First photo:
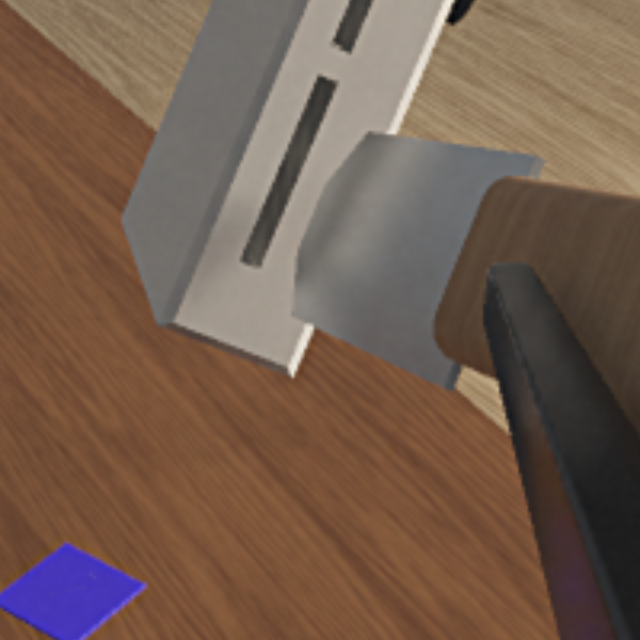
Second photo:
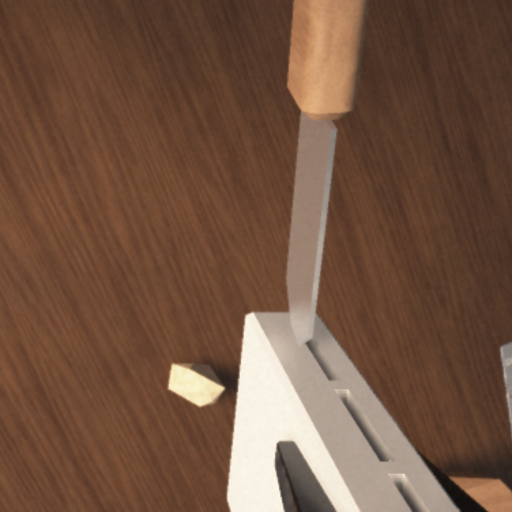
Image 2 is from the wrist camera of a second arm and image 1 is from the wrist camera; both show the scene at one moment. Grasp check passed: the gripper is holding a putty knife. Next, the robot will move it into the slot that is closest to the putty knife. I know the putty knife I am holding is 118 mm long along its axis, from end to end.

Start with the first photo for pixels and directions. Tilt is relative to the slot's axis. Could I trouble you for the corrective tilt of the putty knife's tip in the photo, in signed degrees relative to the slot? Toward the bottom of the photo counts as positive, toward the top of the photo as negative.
-7.7°
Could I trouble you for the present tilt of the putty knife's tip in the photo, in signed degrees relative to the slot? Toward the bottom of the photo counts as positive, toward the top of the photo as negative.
+7.7°
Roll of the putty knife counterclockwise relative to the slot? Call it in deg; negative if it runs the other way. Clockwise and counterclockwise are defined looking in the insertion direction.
-2.9
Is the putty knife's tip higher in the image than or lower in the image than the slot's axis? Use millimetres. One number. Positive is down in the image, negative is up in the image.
5
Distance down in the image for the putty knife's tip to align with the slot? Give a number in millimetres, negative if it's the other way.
-5
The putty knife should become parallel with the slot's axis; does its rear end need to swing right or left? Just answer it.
left
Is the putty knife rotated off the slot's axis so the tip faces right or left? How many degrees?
left, 8.4°
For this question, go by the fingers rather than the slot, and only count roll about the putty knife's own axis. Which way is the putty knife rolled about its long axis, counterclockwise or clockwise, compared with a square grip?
clockwise
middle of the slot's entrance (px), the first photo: [288, 172]
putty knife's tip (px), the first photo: [312, 218]
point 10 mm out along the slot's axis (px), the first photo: [302, 189]
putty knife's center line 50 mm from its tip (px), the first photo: [472, 266]
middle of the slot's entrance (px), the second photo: [317, 353]
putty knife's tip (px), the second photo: [295, 334]
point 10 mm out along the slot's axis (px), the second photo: [323, 314]
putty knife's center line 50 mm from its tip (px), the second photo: [316, 132]
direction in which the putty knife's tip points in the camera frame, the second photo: [0.06, 0.82, 0.57]
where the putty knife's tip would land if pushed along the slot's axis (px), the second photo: [294, 345]
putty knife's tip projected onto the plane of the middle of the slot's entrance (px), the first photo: [308, 213]
